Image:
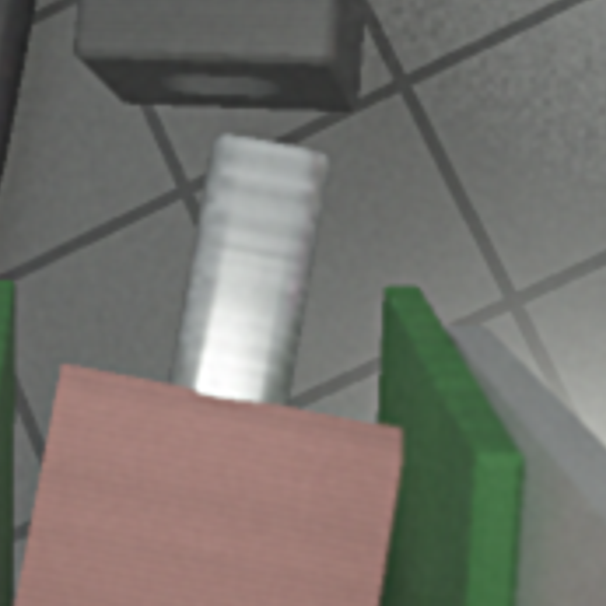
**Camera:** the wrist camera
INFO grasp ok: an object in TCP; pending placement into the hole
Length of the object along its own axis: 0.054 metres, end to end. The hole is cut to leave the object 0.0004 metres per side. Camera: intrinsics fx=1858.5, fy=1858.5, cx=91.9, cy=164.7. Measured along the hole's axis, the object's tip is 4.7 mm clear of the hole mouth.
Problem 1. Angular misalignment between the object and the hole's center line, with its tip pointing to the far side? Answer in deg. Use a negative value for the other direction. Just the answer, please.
-1
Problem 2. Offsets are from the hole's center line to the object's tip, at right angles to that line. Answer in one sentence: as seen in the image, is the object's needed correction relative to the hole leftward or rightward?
Its needed correction is leftward.
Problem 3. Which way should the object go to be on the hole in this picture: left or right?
left
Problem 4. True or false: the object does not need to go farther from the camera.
False
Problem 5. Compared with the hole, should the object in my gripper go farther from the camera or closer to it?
It should go farther from the camera.
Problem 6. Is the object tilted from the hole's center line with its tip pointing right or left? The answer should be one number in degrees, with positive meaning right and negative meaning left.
5
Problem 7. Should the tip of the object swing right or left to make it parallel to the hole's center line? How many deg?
left, 5°
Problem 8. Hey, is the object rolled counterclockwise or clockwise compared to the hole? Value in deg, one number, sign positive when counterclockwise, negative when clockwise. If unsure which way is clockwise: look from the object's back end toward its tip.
-15
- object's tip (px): (272, 148)
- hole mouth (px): (219, 85)
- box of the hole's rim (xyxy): [157, 75, 281, 95]
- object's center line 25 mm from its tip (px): (198, 560)
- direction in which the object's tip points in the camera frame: [0.19, -0.97, 0.16]
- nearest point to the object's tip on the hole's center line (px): (213, 158)
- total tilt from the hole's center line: 6°
